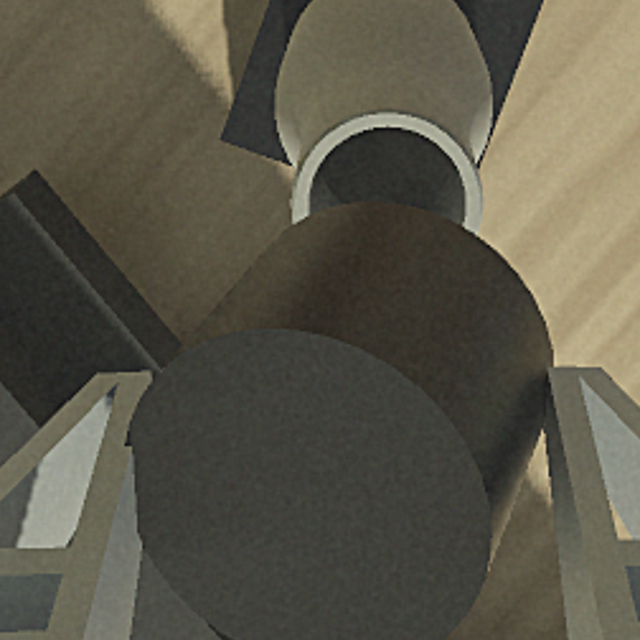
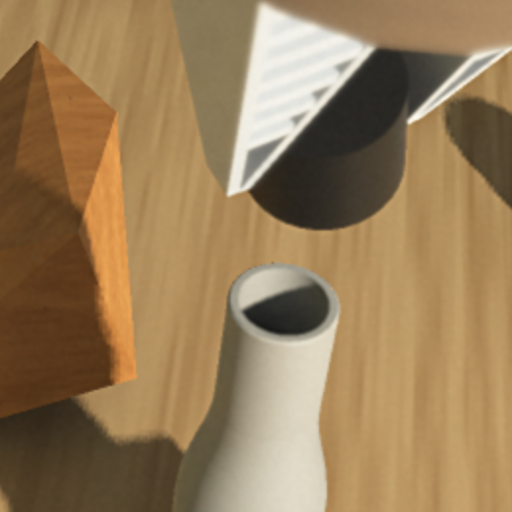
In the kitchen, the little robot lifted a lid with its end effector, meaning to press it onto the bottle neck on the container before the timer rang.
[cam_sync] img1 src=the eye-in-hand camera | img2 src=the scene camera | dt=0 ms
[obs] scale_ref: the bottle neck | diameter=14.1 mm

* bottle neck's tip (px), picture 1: [387, 204]
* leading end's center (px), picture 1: [393, 352]
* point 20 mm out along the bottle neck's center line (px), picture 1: [390, 287]
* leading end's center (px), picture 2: [322, 159]
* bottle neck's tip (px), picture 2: [284, 301]
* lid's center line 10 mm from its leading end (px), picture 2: [320, 112]
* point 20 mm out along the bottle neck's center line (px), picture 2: [304, 184]
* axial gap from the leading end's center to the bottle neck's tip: 26 mm
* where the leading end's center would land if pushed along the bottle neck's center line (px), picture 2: [295, 312]
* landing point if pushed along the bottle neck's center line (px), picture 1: [389, 233]

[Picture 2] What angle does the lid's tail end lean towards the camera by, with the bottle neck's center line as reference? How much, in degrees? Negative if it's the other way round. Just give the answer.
18.2

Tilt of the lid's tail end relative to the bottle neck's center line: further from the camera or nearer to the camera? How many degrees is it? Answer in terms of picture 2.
nearer, 18.2°

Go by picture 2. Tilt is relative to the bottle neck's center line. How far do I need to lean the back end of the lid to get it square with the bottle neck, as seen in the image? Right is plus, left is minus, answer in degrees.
6.4°

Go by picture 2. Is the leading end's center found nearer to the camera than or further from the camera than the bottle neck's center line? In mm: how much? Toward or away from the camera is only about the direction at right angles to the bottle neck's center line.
nearer, 1 mm
